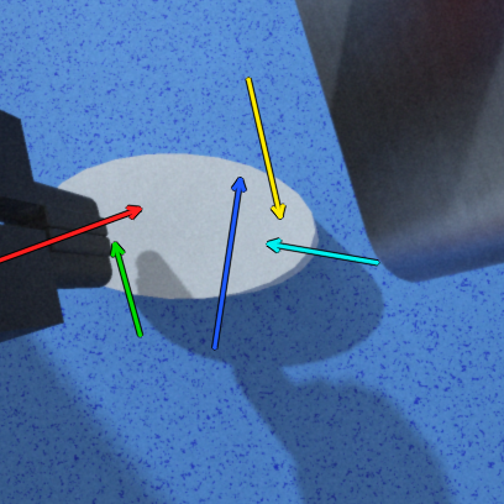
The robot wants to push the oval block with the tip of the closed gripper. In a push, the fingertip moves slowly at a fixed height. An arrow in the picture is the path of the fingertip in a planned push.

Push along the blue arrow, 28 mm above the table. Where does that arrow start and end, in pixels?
From (214, 347) to (240, 179)

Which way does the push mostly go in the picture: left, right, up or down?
up

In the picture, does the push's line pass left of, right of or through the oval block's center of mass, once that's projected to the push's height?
Right of it

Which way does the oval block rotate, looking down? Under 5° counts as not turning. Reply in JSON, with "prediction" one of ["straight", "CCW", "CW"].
{"prediction": "CCW"}
